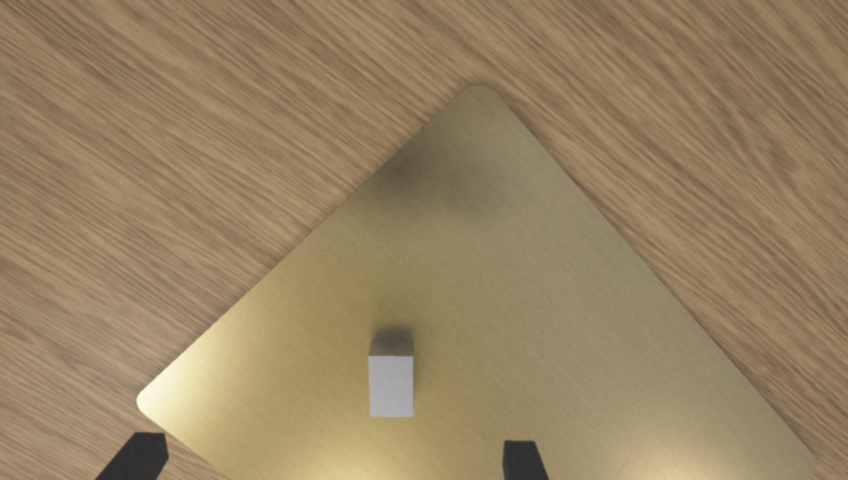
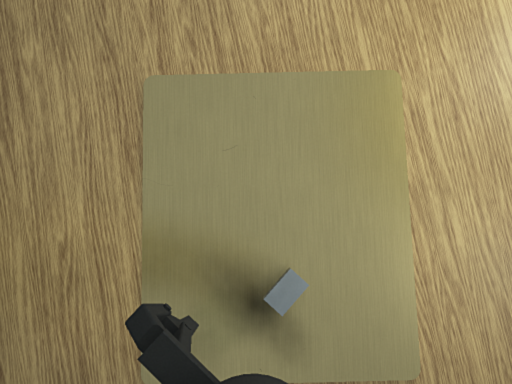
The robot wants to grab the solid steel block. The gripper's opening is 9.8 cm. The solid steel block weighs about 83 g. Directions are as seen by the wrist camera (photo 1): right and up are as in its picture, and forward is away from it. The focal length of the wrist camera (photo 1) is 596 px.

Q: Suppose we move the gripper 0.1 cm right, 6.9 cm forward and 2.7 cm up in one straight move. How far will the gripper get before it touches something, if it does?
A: All the way

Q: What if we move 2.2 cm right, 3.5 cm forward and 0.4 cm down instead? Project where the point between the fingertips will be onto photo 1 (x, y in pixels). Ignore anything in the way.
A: (413, 427)

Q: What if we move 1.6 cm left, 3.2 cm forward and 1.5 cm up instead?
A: (301, 373)
